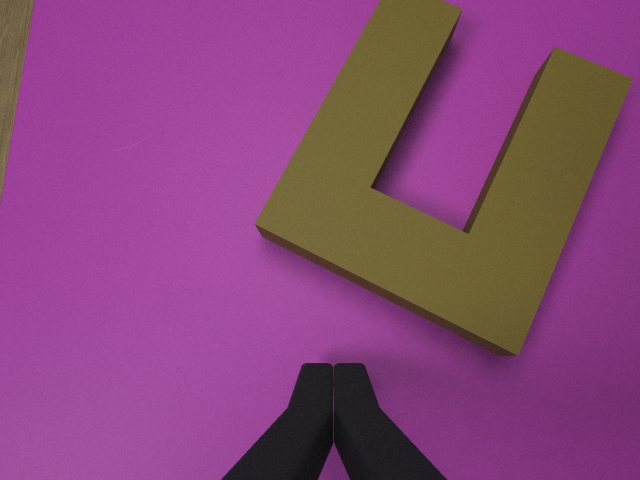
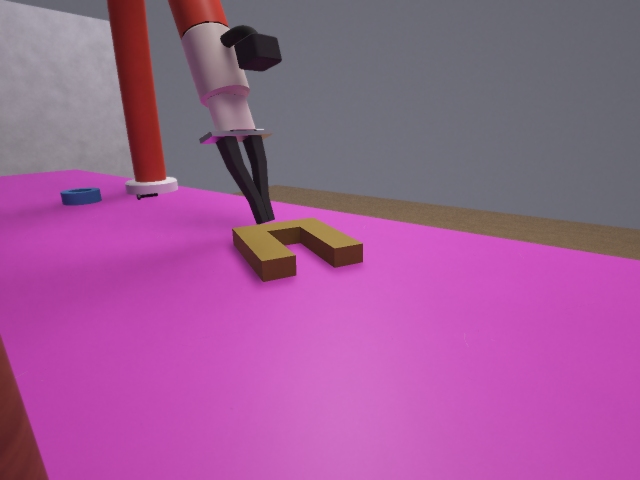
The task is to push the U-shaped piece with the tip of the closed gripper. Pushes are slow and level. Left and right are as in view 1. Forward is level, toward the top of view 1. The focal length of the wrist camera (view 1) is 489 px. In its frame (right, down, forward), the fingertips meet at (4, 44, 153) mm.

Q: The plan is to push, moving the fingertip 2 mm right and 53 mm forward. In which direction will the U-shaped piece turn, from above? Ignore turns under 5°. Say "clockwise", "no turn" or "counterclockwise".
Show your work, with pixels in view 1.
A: The push goes from (333, 381) to (338, 220).
In view 1, it goes mostly up.
The center of mass is at (436, 172).
The push's line passes left of the center of mass.
Pushing up, left of the center of mass, turns it clockwise.
Answer: clockwise

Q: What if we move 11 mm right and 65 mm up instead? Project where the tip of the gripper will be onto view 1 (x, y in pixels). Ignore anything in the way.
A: (393, 398)

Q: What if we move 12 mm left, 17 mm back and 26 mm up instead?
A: (287, 457)
